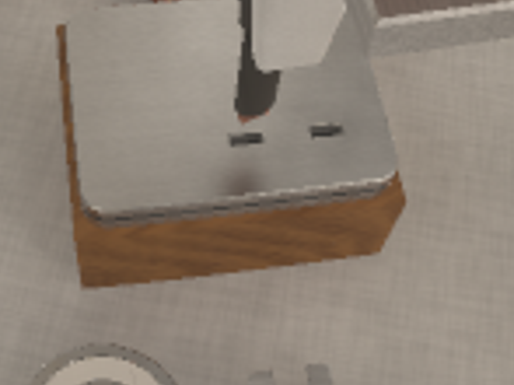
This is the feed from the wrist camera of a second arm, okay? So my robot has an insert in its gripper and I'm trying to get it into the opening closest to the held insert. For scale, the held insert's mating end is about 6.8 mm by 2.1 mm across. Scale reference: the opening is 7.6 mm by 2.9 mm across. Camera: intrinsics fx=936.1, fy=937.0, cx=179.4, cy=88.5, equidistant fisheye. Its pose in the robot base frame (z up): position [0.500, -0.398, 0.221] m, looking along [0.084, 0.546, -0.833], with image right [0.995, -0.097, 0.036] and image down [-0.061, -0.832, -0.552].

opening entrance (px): (246, 138)
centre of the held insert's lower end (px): (252, 115)
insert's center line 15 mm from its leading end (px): (258, 78)
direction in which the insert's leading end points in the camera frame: [-0.01, 0.52, 0.86]
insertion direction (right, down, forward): [-0.04, 0.55, 0.83]
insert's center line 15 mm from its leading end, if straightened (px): (260, 75)
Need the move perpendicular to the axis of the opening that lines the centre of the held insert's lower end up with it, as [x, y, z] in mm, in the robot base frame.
[0.0, 1.6, 0.0]
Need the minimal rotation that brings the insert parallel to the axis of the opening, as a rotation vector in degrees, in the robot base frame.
[-2, 2, 0]
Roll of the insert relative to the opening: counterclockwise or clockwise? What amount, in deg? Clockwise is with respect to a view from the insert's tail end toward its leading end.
Hard to tell from this view: probably between 14 deg counterclockwise and 47 deg counterclockwise. I'd look again from closer, or from another side.
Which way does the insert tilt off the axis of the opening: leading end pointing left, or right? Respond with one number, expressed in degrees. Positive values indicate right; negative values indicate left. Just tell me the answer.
1
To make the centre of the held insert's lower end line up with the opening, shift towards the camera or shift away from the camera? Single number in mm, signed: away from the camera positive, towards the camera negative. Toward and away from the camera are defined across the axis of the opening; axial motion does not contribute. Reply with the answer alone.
2
